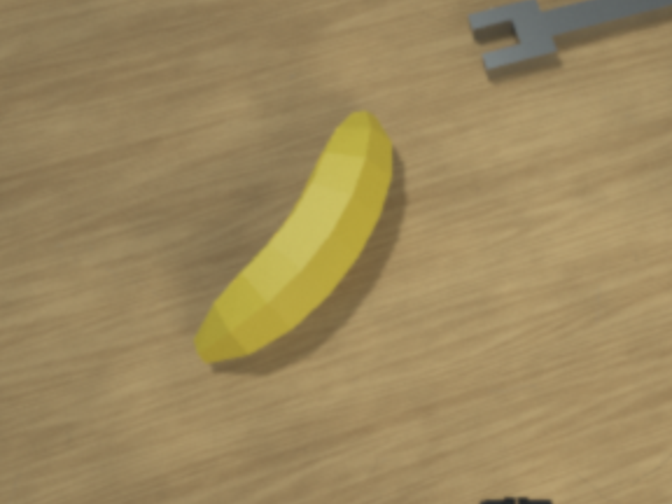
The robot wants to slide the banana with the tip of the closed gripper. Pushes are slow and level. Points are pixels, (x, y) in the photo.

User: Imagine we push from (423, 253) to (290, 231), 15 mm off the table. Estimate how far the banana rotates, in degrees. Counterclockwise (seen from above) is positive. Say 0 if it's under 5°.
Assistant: 0

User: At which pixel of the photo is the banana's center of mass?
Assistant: (313, 234)

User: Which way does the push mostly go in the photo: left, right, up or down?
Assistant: left
